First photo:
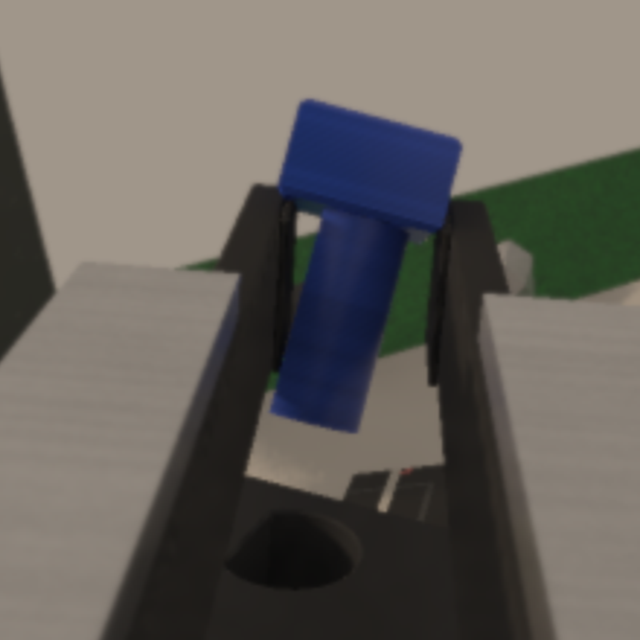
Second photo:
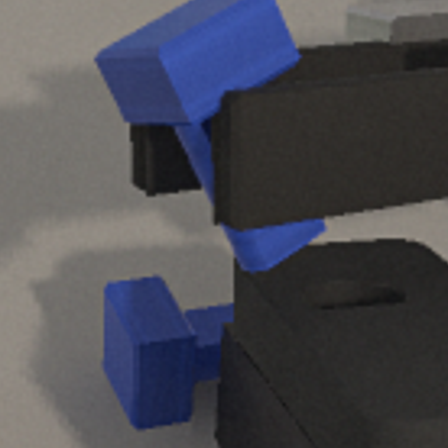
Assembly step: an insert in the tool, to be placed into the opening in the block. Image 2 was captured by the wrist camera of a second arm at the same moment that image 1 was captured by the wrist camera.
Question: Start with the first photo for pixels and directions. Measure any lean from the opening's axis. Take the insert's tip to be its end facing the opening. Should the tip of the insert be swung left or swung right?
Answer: It should be swung right.
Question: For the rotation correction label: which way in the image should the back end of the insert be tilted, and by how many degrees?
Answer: Left, 11°
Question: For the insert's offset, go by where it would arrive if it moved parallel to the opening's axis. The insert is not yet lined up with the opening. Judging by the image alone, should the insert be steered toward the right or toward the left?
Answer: Toward the left
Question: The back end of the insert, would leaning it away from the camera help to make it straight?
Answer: No
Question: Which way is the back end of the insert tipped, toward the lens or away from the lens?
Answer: Away from the lens
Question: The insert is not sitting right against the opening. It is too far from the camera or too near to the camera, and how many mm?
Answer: Too far from the camera, by 14.9 mm.
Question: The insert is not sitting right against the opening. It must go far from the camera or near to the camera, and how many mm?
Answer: Near to the camera, by 14.9 mm.
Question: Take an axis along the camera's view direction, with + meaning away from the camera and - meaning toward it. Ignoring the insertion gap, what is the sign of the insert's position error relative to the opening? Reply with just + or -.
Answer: +
